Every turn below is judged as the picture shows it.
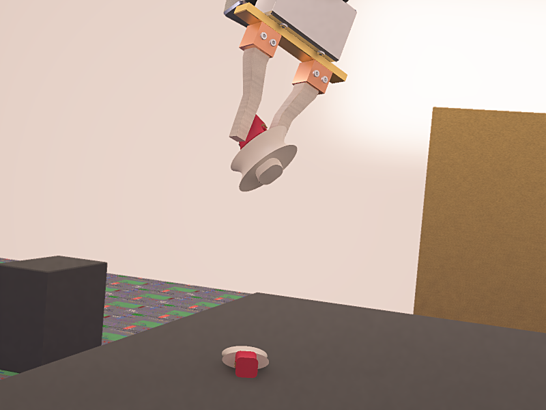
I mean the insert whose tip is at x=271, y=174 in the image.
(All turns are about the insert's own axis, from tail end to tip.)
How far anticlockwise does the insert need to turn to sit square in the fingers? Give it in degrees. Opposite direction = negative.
12.9
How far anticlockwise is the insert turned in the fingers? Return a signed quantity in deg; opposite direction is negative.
-12.9
